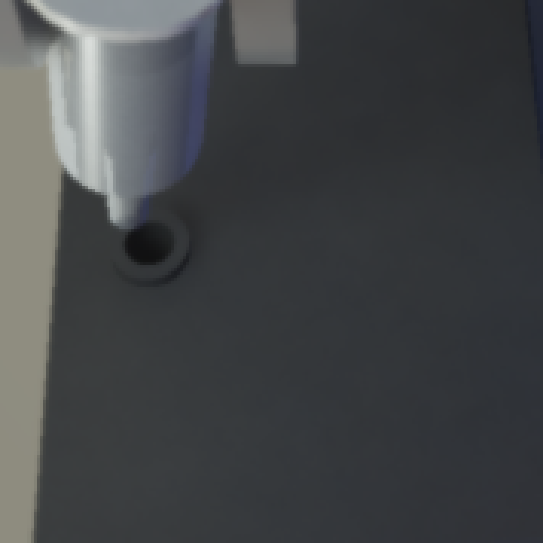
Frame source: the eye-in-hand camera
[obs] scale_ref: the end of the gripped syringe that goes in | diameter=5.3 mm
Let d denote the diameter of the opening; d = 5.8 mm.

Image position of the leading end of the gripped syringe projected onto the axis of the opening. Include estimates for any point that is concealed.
x=143, y=213
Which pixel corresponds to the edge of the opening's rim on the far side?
x=144, y=221
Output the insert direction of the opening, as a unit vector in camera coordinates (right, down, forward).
[-0.09, 0.57, 0.82]
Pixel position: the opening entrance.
x=149, y=243
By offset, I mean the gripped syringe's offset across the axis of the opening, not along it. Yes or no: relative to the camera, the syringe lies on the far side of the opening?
Yes
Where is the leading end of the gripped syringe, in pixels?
x=129, y=211
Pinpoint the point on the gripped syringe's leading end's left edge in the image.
x=110, y=215
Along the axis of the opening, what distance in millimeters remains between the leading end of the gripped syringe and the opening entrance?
7.3 mm
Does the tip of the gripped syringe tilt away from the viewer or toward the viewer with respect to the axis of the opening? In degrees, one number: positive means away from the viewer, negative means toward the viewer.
7
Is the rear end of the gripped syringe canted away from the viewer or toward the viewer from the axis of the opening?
Toward
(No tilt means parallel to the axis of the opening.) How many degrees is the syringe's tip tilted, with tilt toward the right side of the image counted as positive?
-5°
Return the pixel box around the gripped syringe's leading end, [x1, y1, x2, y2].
[109, 193, 148, 229]
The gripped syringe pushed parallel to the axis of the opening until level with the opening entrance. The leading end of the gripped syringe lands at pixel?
x=135, y=240
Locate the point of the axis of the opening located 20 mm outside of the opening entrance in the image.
x=131, y=158
